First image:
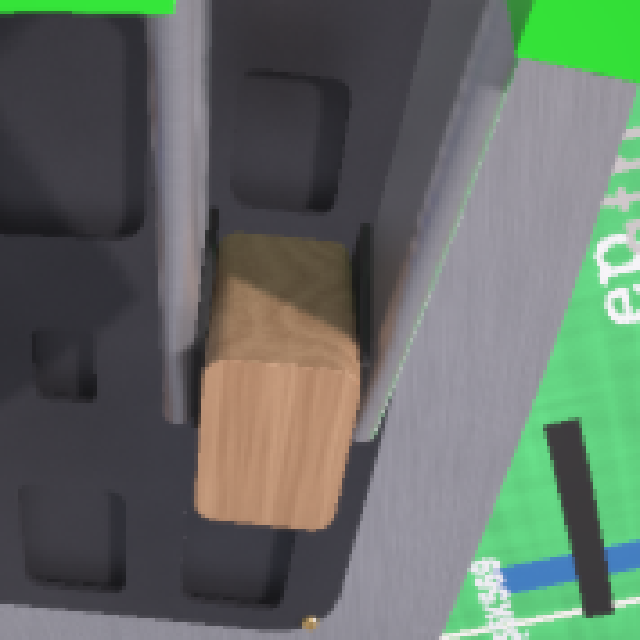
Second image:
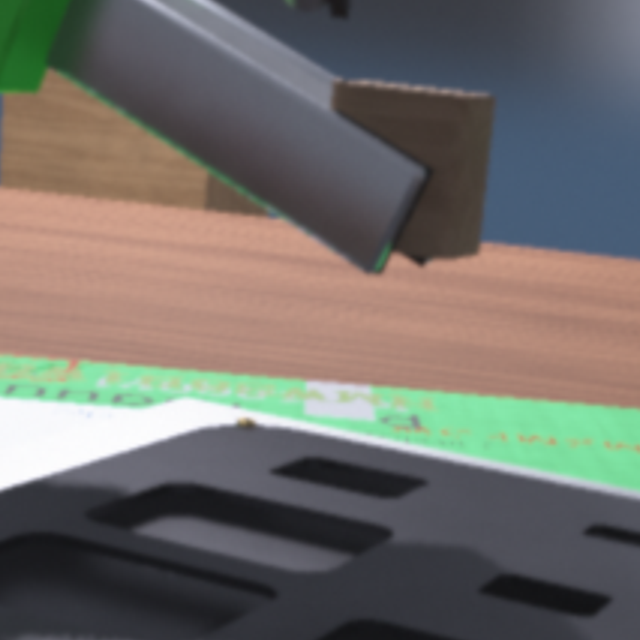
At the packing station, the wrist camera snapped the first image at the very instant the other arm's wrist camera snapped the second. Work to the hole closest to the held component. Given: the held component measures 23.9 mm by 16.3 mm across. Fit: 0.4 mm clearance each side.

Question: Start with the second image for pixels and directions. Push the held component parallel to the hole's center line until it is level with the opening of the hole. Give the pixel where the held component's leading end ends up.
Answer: (376, 484)
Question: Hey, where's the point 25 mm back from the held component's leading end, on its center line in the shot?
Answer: (414, 94)
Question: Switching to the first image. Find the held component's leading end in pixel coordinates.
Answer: (277, 315)
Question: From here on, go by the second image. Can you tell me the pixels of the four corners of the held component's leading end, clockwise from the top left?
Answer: (312, 240), (356, 234), (483, 254), (446, 261)
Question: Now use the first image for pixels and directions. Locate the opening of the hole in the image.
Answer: (288, 144)
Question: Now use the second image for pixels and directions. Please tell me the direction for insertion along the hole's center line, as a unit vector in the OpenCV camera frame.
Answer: [-0.10, 0.97, 0.21]
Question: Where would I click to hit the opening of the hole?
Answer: (349, 476)
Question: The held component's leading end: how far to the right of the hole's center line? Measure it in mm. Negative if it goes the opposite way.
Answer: 5
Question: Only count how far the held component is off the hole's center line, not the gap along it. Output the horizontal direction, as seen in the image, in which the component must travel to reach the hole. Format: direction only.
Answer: left
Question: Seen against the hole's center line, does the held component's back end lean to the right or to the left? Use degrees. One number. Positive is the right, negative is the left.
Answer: 0
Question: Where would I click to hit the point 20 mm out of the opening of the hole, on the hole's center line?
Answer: (360, 363)
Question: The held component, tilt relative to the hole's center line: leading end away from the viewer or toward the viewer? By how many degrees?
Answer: 0°
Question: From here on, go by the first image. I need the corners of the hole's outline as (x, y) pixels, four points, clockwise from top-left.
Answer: (239, 67), (353, 80), (333, 216), (228, 205)
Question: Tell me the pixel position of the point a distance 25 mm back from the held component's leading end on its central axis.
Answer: (273, 444)
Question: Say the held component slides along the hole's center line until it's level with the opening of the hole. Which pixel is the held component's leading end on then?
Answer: (280, 174)
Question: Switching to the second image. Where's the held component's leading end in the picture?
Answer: (399, 247)
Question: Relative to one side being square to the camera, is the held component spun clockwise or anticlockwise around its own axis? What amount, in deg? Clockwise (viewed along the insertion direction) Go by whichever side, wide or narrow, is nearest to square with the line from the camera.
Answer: clockwise, 24°
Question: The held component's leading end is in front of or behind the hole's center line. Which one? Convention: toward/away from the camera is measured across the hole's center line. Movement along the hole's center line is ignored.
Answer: in front
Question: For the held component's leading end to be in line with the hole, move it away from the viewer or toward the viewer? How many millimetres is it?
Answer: away, 3 mm
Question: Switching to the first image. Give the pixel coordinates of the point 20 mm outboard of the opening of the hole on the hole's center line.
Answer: (289, 202)
